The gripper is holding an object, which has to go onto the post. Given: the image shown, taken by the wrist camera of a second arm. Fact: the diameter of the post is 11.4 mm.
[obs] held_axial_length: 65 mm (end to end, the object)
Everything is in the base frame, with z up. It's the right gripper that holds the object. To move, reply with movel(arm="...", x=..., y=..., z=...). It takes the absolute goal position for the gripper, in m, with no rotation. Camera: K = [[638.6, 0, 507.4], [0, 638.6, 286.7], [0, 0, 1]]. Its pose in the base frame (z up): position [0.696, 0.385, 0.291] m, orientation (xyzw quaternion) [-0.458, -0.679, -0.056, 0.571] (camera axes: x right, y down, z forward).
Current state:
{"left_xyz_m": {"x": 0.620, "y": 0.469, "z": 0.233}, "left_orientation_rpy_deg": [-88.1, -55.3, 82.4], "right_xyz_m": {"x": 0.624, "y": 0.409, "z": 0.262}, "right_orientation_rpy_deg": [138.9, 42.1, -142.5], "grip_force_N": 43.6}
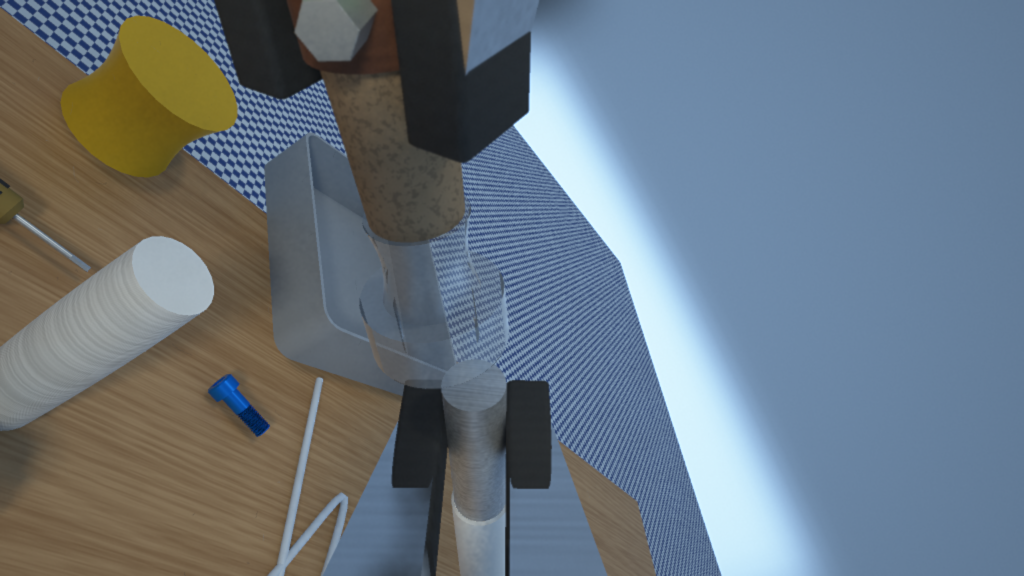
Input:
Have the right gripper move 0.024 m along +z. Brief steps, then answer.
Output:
Now at {"x": 0.624, "y": 0.409, "z": 0.262}
Move by {"x": 0.000, "y": 0.000, "z": 0.024}
x: 0.624 + 0.000 = 0.624
y: 0.409 + 0.000 = 0.409
z: 0.262 + 0.024 = 0.286
Answer: movel(arm="right", x=0.624, y=0.409, z=0.286)
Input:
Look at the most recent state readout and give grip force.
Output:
43.6 N
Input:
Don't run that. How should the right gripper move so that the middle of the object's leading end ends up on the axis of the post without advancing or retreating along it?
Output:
movel(arm="right", x=0.624, y=0.412, z=0.266)
